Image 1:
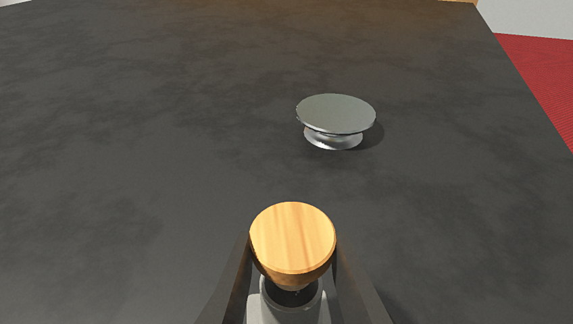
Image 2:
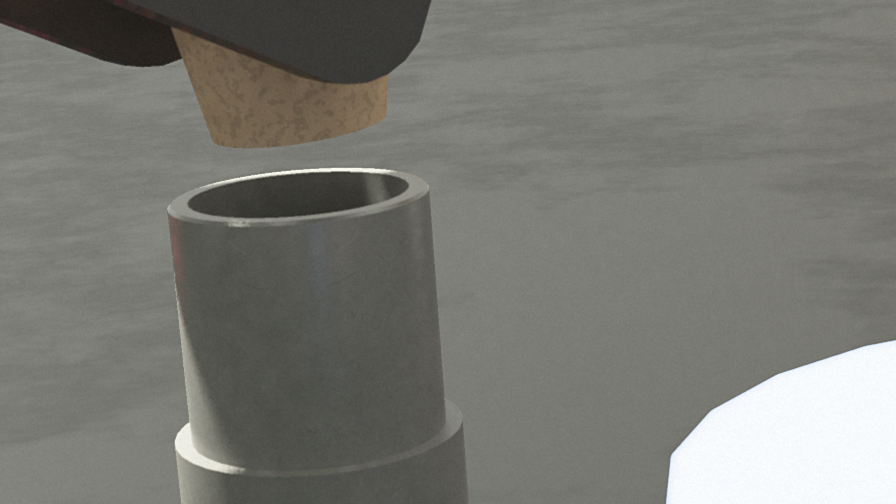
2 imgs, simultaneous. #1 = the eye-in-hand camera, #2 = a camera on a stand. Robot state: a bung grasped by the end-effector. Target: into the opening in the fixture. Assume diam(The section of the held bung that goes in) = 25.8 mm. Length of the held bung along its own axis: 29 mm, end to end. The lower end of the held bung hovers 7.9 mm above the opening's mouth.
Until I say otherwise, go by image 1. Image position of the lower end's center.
[291, 270]

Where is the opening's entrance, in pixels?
[291, 281]

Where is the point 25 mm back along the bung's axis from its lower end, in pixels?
[292, 238]

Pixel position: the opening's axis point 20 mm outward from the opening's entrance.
[292, 256]

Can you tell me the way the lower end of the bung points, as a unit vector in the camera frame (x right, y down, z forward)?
[0.00, 0.75, 0.66]

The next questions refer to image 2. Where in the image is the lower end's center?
[299, 126]

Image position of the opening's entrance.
[298, 193]

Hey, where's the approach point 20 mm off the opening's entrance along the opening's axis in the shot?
[283, 24]

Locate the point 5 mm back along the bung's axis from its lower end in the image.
[293, 84]

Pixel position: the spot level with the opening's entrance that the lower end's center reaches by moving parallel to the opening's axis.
[305, 191]

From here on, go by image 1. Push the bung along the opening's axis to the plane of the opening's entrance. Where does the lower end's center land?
[291, 279]

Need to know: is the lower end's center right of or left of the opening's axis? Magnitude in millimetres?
left, 0.1 mm

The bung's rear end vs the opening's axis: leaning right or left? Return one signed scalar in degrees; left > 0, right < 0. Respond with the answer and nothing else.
1

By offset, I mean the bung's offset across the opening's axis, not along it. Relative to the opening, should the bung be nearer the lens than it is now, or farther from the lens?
Nearer

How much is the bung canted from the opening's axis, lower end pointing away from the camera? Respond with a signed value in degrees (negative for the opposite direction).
4

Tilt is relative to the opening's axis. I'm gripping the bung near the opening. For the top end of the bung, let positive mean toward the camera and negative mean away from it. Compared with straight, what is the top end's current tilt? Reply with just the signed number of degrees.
4
